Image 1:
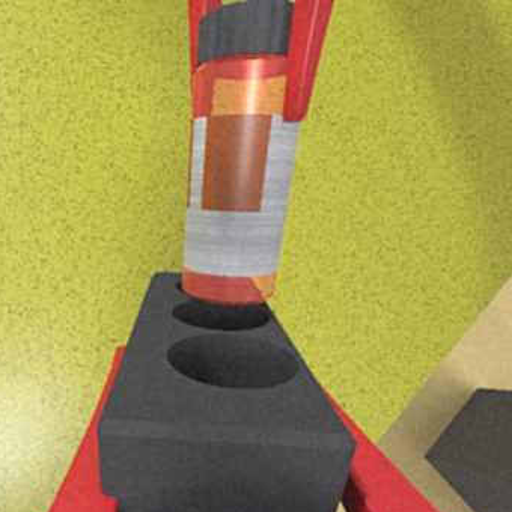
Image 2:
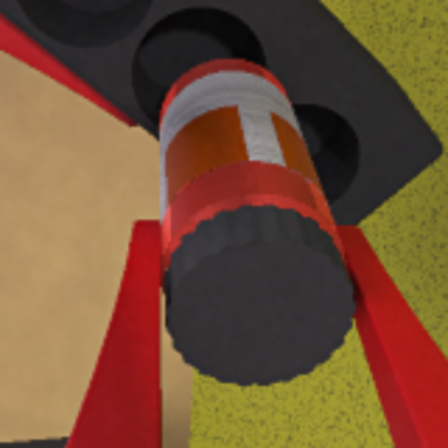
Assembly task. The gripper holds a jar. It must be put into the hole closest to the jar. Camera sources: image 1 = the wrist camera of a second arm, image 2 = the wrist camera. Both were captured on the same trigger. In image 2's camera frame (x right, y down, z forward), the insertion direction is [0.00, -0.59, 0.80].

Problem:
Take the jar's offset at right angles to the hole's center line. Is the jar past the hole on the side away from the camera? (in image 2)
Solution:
Yes
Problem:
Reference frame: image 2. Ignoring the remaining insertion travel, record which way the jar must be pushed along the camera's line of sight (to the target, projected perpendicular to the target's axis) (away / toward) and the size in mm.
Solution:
Toward, 12 mm
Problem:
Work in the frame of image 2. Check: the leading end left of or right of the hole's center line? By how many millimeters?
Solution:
right, 5 mm
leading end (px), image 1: [226, 293]
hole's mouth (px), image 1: [220, 313]
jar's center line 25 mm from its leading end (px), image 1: [233, 231]
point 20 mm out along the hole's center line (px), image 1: [225, 262]
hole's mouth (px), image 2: [199, 76]
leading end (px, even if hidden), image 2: [224, 120]
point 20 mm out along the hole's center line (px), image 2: [202, 104]
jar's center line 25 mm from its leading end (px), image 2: [232, 160]
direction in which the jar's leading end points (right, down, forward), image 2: [0.00, -0.59, 0.80]
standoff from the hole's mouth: 5 mm
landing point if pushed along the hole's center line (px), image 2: [223, 113]
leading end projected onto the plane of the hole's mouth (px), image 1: [225, 304]
